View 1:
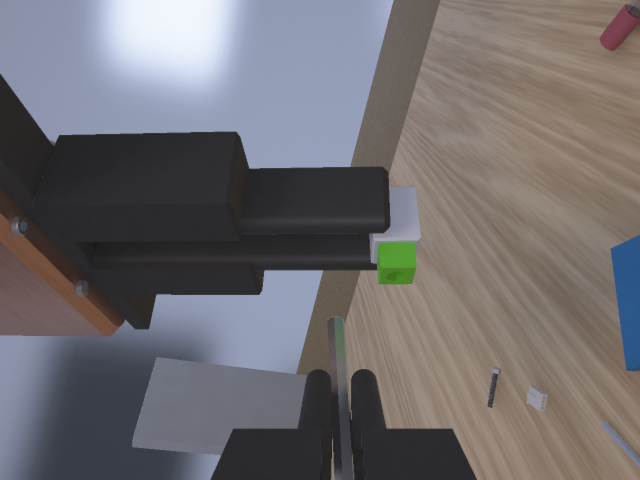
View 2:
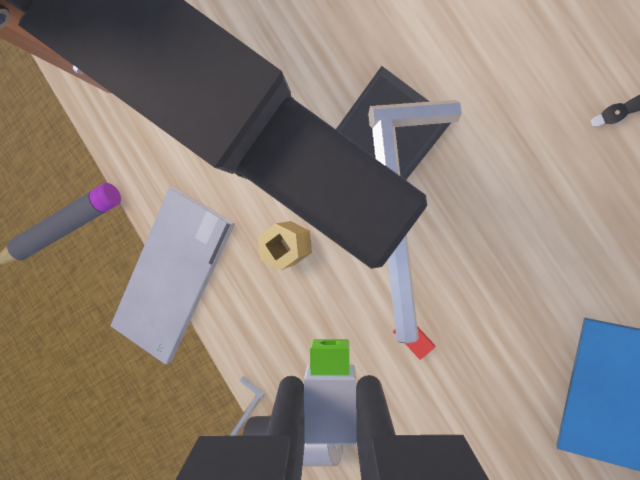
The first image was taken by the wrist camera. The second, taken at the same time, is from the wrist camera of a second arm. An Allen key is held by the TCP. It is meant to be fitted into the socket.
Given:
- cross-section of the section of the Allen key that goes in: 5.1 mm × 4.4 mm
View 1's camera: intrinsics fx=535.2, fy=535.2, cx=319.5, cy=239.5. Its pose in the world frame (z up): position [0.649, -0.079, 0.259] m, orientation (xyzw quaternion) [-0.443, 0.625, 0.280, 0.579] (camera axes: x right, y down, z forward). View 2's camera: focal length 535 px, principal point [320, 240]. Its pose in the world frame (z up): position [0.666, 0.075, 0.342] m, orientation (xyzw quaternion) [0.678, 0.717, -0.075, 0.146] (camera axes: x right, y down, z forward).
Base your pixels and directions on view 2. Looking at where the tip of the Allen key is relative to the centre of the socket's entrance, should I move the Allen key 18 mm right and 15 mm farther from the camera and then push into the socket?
Not yet. That move goes the wrong way. Tilt the Allen key's tail end 6° right and 2° closer to the camera, pivoting on its tip. Roll it 12° clockwise, as seen from its tail end. Move the Allen key 18 mm left and 15 mm farther from the camera. Then guide it straight in.
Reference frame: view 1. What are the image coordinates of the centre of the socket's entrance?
[396, 276]
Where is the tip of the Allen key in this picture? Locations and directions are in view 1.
[336, 320]
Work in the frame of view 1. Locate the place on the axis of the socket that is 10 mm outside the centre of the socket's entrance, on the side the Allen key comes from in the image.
[399, 312]
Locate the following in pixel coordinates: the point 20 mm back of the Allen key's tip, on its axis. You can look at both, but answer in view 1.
[339, 388]
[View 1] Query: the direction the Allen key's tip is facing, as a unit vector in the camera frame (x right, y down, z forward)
[-0.03, -0.79, 0.61]
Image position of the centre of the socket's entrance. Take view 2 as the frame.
[330, 342]
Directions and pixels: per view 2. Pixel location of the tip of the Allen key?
[408, 341]
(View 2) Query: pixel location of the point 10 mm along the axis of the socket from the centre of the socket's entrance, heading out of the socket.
[329, 303]
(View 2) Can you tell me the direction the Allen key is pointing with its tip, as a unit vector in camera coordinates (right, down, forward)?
[0.11, 0.99, 0.00]
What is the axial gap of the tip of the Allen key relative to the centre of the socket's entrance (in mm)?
4
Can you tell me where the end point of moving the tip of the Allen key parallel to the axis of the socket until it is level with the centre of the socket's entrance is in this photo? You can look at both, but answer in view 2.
[408, 359]
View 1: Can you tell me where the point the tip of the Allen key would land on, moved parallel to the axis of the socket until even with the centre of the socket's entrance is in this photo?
[335, 306]
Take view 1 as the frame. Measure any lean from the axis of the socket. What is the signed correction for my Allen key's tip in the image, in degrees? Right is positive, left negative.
3°
